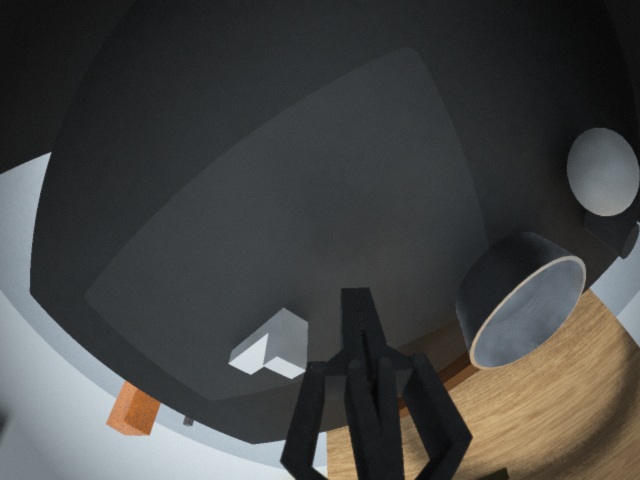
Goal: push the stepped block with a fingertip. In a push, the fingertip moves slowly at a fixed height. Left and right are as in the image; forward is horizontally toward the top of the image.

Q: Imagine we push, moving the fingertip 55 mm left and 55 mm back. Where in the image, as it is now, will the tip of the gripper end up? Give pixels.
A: (270, 356)

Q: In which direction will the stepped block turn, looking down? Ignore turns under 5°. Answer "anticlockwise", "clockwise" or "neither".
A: anticlockwise

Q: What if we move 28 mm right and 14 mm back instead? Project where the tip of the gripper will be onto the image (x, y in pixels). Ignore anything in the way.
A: (396, 317)

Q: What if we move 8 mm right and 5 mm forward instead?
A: (368, 296)

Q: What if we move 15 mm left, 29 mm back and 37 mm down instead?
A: (325, 298)

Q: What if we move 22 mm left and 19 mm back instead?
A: (315, 325)

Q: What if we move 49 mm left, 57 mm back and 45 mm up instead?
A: (273, 414)
